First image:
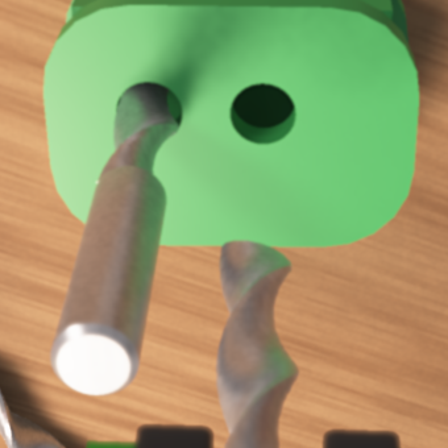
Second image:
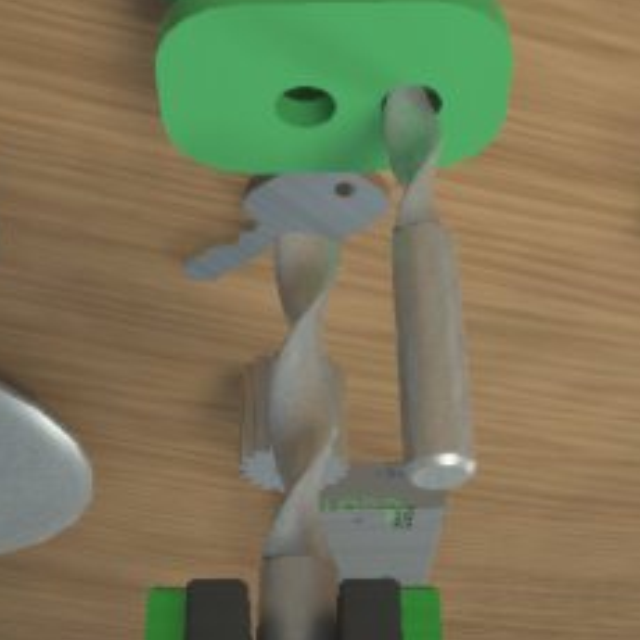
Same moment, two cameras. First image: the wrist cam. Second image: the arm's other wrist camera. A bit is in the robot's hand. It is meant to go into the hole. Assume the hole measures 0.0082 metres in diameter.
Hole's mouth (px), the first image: (263, 114)
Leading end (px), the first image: (255, 256)
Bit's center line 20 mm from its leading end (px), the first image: (257, 360)
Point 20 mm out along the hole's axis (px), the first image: (259, 190)
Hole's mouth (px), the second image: (305, 107)
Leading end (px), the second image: (308, 243)
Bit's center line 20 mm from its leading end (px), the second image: (304, 394)
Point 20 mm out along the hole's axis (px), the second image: (306, 229)
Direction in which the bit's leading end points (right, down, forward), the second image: [0.03, -0.73, 0.68]
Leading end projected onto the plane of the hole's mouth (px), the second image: (306, 80)
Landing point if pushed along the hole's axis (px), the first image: (261, 152)
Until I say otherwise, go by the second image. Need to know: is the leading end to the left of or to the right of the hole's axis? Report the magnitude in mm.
Right, 0.2 mm
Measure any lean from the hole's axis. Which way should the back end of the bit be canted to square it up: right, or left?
It should be canted right.
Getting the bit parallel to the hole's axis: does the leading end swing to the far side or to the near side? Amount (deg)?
Far side, 1 deg
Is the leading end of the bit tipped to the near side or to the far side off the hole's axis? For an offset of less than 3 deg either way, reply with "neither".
neither
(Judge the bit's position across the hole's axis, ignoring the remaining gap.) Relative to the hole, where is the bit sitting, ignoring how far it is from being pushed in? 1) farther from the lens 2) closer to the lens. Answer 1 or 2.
2
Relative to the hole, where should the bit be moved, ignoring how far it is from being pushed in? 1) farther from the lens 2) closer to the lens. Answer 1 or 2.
1
